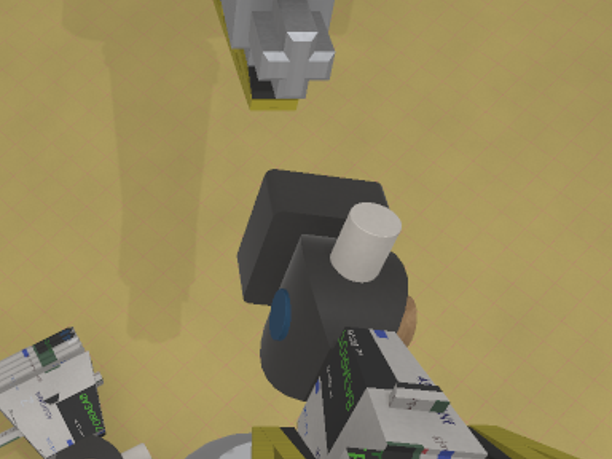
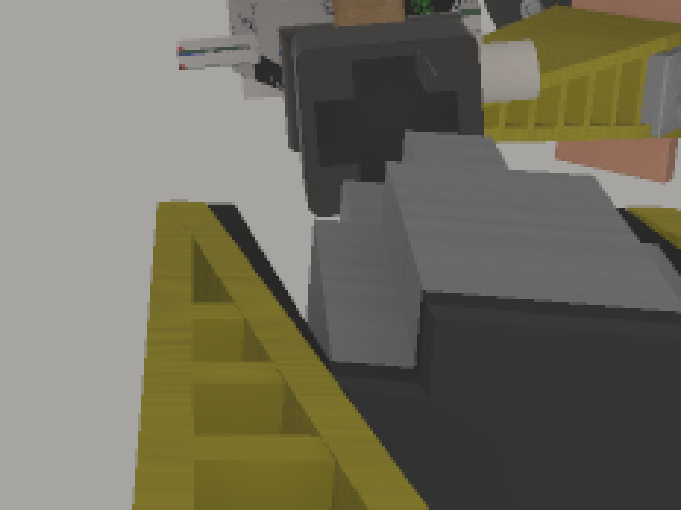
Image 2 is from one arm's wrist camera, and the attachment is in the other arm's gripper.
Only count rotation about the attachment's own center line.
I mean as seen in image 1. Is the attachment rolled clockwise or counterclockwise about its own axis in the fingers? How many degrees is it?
Clockwise, 8°
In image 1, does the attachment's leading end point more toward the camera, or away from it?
Away
